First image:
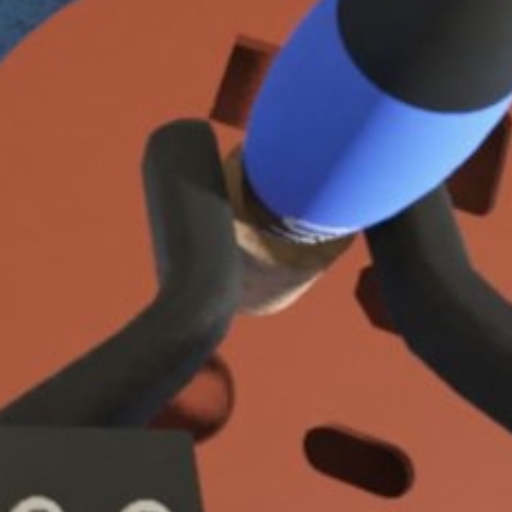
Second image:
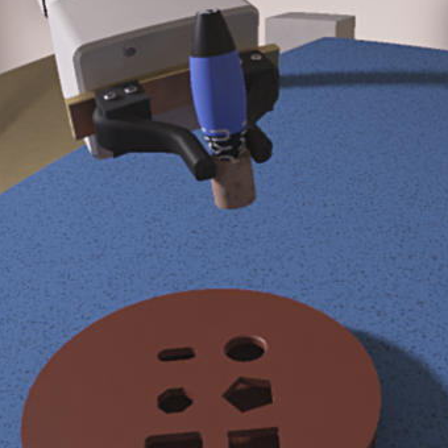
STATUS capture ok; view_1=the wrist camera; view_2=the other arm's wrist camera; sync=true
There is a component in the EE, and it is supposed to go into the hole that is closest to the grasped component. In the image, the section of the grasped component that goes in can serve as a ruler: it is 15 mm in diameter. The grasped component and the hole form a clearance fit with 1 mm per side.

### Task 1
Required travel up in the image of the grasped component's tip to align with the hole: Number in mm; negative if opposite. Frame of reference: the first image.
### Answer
-0.2
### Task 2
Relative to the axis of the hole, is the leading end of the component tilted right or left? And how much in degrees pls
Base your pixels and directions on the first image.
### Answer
left, 6 degrees
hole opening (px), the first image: [176, 388]
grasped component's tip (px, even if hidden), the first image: [243, 252]
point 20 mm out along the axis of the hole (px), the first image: [192, 357]
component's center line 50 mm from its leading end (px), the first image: [408, 56]
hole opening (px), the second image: [245, 348]
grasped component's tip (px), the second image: [236, 200]
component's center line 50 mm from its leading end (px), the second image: [215, 66]
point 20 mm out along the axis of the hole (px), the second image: [242, 308]
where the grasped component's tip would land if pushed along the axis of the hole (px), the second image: [246, 348]
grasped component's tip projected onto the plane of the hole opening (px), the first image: [175, 387]
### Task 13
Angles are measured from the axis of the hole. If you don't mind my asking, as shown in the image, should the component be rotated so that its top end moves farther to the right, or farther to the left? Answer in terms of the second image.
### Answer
Its top end should move 5° farther to the right.
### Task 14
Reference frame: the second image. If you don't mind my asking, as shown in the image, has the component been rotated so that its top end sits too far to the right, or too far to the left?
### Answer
Its top end sits 5° too far to the left.
